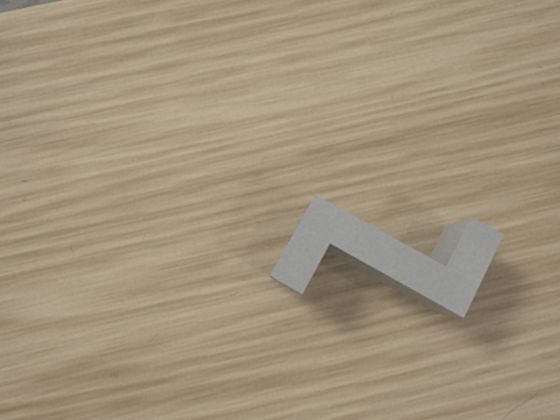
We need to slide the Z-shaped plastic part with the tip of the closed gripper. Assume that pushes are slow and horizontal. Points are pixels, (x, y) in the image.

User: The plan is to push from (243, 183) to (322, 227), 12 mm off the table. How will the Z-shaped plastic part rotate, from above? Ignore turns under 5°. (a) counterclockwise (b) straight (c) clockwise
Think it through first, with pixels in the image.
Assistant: In the image, it goes mostly right.
The center of mass is at (379, 257).
The push's line passes through the center of mass.
Pushing right, through the center of mass, slides it with almost no turn.
Answer: b
